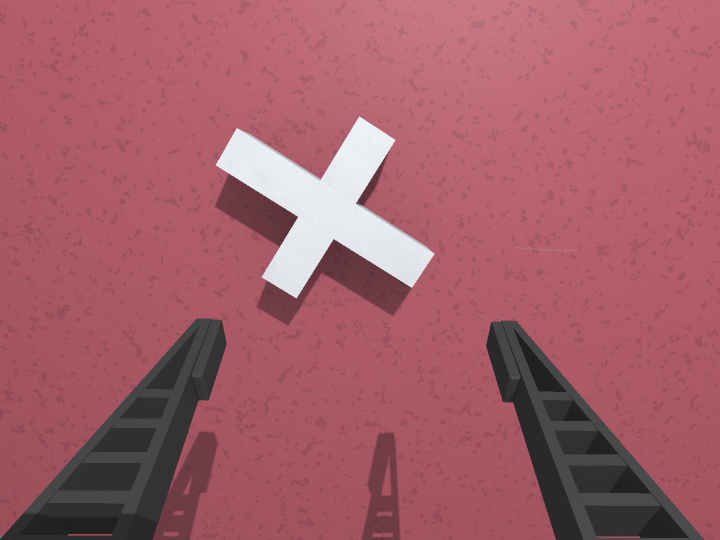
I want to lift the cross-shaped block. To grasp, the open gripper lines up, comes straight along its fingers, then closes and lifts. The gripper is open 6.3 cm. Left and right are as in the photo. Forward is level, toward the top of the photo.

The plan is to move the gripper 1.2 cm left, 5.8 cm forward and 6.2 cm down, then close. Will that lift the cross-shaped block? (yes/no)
no

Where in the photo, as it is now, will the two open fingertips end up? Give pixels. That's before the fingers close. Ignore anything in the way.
(230, 114) and (413, 116)

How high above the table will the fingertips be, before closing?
2.6 cm
